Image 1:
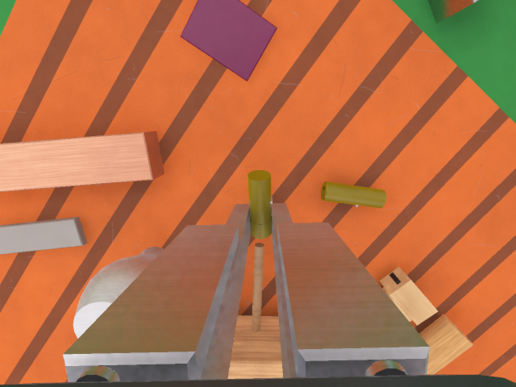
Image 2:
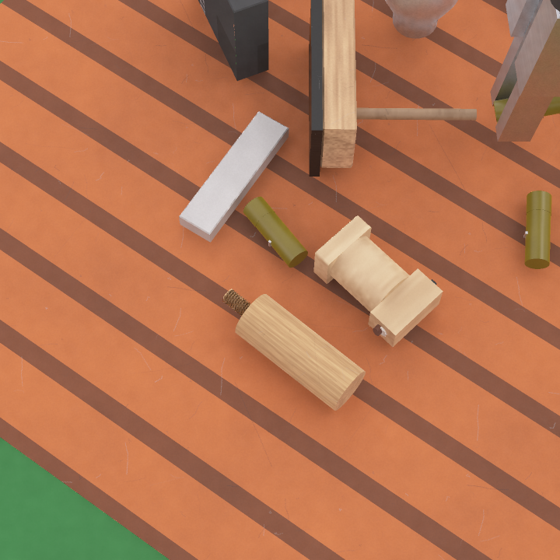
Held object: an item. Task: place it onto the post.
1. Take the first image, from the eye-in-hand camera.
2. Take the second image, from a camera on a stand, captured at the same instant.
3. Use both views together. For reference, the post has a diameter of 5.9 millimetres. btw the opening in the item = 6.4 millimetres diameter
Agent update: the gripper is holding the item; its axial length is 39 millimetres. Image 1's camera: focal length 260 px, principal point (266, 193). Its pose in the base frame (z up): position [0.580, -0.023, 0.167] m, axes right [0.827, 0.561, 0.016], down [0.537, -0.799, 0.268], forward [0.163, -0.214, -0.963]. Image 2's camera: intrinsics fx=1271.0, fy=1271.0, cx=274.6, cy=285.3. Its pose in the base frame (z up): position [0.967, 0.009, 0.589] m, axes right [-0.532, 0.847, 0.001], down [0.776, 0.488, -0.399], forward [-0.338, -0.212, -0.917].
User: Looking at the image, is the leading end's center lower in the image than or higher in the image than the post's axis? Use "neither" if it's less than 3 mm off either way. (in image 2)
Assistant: neither

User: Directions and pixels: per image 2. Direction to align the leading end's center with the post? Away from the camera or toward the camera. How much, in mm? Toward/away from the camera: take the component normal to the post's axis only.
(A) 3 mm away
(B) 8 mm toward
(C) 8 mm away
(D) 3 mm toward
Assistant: A

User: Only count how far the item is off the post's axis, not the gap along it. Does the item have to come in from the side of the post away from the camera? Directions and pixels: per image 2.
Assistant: No

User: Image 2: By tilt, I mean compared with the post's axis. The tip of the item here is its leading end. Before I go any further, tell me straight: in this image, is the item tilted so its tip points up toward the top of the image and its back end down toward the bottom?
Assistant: No

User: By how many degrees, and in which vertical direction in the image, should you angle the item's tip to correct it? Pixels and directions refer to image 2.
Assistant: 11° up

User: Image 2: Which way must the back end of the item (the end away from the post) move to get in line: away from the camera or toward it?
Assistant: Away from the camera

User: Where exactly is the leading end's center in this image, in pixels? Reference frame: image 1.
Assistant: (261, 232)

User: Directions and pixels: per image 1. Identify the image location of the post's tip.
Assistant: (259, 244)

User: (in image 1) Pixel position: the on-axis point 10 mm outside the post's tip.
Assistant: (260, 230)

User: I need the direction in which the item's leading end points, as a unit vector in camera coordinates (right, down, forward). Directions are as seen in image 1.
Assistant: [0.02, 0.85, 0.52]

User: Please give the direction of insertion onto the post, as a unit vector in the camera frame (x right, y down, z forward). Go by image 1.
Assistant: [-0.04, 0.96, 0.27]

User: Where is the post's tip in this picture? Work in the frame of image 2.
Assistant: (475, 114)

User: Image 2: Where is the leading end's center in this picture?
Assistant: (495, 113)

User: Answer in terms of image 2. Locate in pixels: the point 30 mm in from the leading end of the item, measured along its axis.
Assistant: (554, 102)

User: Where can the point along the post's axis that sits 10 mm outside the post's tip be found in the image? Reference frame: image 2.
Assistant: (495, 114)

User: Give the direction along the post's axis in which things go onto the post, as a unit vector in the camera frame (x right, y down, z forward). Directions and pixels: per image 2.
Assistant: [-1.00, -0.01, 0.00]

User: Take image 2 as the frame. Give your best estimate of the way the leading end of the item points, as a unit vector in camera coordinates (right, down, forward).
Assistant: [-0.96, 0.16, 0.23]

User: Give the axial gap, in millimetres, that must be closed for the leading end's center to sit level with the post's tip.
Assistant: 10 mm

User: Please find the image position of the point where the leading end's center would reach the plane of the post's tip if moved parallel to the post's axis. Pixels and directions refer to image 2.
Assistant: (476, 113)

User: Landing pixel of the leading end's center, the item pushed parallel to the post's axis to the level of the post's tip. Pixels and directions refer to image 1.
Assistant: (260, 246)
